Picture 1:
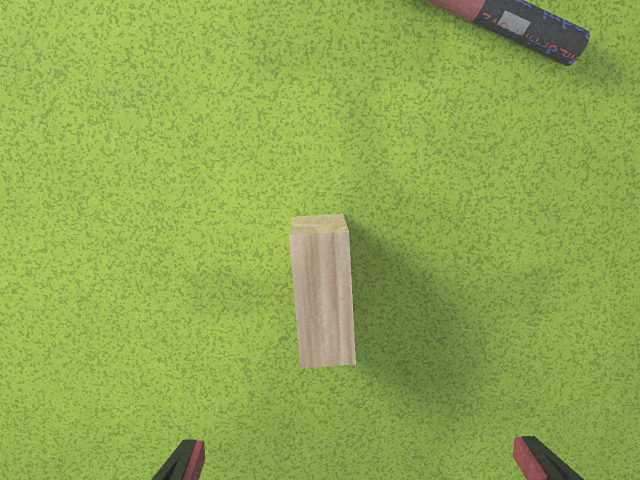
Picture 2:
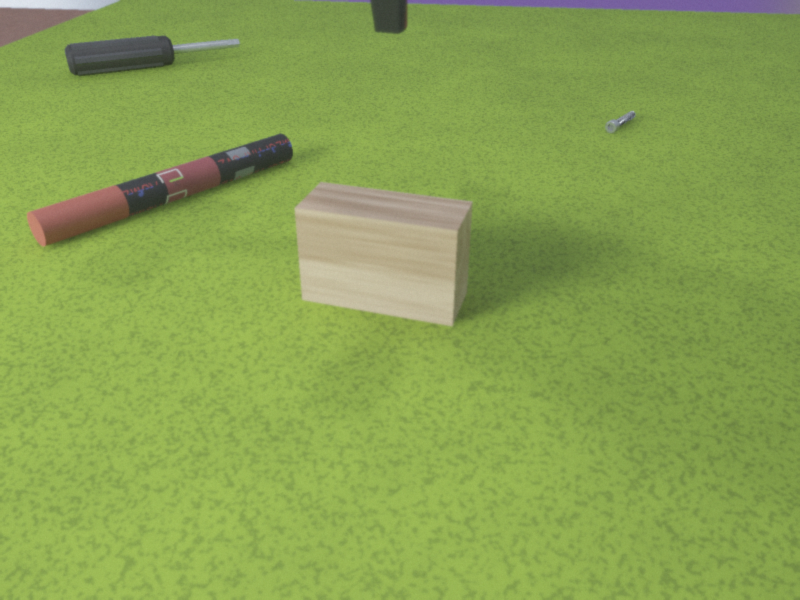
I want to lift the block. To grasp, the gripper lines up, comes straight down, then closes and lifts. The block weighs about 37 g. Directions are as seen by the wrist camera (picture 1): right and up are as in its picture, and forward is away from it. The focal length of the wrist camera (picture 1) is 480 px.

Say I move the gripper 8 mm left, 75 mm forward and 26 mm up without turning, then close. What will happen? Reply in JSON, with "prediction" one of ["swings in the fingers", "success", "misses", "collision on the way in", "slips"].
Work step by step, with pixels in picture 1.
Open fingertips: (227, 318) and (428, 317)
Their height above the table: 31 mm
Way in: clear.
The fingers overlap it by 9 mm from their tips.
Width at the pads: 24 mm
Once gripped, the pads press on it head-on.
Weight: about 37 g
Center of mass: (322, 286), 12 mm horizontally from the middle of where it's gripped
The pads can hold that.
Answer: {"prediction": "success"}

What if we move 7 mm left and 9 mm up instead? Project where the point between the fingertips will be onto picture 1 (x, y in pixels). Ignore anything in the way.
(335, 416)

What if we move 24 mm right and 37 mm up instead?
(440, 323)
